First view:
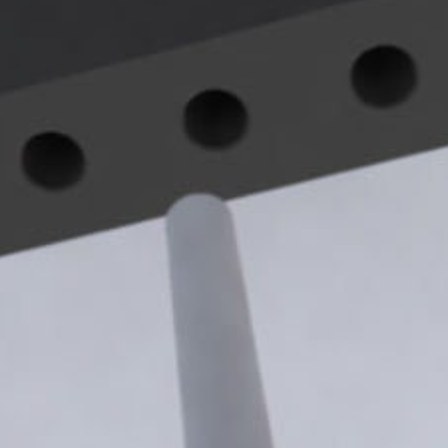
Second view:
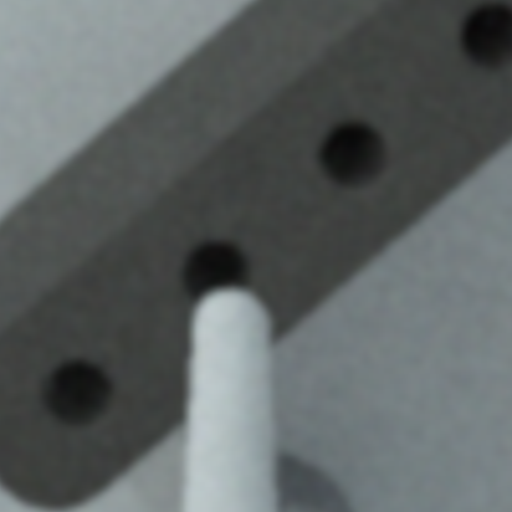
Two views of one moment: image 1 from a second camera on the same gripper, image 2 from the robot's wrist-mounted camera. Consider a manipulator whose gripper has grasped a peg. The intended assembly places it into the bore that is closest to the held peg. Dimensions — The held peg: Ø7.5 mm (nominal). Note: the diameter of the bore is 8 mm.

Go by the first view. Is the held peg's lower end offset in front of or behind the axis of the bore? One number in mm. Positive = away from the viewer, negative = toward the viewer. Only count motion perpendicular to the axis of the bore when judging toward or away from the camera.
3

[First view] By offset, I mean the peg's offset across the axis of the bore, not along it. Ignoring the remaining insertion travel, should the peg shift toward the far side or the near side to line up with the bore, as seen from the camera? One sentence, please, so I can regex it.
It should shift toward the near side.

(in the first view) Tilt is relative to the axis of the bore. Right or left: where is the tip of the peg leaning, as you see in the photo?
left

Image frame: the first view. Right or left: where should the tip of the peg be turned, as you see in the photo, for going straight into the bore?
right
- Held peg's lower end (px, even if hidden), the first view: [198, 220]
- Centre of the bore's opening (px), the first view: [215, 119]
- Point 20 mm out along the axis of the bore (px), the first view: [210, 198]
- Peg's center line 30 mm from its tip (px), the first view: [219, 378]
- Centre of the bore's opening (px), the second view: [217, 276]
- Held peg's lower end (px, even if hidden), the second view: [232, 322]
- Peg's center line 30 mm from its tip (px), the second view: [230, 483]
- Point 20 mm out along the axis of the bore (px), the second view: [231, 348]
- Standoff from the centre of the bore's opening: 21 mm
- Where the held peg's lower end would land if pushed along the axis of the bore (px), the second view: [217, 251]
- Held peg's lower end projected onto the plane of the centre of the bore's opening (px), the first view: [205, 138]

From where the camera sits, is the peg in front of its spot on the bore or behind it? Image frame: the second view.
in front
